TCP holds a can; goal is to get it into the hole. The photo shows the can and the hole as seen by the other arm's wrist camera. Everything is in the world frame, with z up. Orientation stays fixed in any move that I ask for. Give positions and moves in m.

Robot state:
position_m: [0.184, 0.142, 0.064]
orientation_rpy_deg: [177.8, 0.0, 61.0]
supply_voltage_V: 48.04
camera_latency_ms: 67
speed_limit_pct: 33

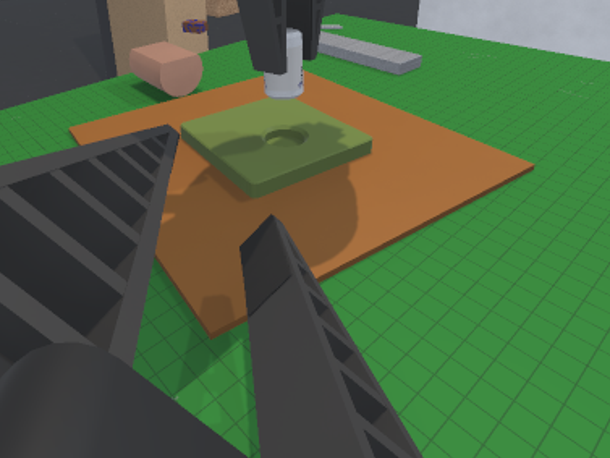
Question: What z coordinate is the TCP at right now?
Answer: 0.064
